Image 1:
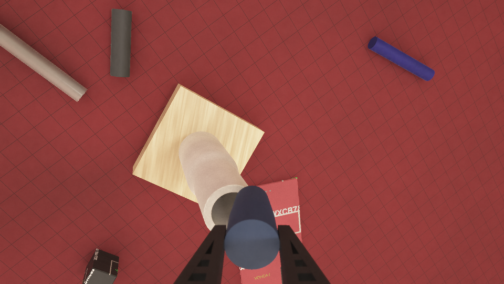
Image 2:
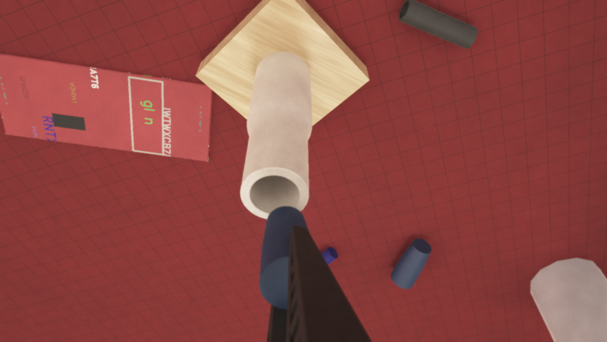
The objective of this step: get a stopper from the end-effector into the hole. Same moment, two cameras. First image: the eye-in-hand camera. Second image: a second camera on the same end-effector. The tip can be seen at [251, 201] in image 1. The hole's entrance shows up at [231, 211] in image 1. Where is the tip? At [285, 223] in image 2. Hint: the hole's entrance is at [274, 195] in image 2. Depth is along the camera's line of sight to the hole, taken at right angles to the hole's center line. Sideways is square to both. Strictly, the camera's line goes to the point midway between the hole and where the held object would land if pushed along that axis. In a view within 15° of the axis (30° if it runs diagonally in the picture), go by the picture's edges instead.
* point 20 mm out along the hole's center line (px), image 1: [242, 232]
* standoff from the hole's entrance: 5.3 mm
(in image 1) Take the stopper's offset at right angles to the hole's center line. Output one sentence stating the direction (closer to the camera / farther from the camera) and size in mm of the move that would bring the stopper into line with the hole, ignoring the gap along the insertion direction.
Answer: Move it 2.0 mm farther from the camera.
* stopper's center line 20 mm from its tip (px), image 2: [288, 251]
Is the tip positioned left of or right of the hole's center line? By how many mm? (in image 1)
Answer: right, 10.1 mm
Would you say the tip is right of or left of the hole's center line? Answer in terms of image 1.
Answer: right
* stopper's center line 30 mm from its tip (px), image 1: [251, 233]
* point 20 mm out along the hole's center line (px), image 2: [272, 232]
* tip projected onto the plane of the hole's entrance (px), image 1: [248, 196]
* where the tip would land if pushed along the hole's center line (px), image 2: [286, 214]
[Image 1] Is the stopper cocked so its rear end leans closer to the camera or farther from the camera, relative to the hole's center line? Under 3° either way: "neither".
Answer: closer
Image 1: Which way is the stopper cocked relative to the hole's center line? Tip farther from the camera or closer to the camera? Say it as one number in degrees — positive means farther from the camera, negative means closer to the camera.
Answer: 7
